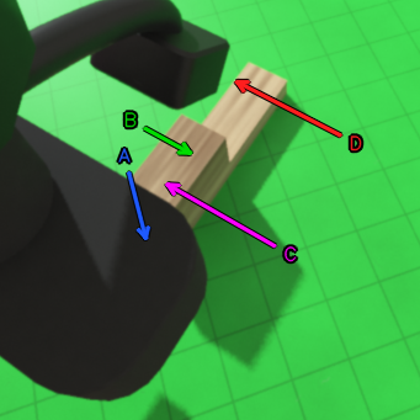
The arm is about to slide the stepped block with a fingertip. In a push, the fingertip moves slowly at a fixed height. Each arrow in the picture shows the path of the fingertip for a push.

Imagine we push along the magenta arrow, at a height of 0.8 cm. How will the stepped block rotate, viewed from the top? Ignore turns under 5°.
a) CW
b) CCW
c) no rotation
a

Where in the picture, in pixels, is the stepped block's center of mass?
(199, 161)

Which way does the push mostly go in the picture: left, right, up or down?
left

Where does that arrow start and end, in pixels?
From (274, 245) to (167, 184)
